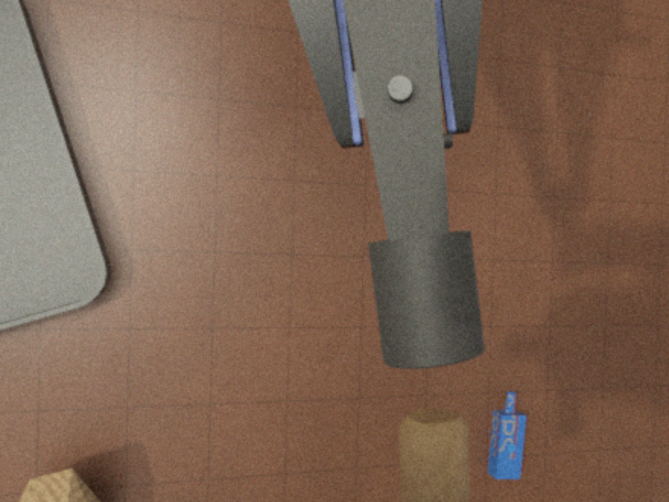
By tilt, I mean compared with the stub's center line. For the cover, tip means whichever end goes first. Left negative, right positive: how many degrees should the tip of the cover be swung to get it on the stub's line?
-6.2°
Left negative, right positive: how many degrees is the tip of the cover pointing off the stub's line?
6.2°
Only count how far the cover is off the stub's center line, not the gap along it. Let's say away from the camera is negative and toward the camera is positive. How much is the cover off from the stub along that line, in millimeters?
+5.6 mm
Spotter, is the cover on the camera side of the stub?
Yes
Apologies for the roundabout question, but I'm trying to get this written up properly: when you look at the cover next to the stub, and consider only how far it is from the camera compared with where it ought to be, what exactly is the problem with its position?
It's too close to the camera
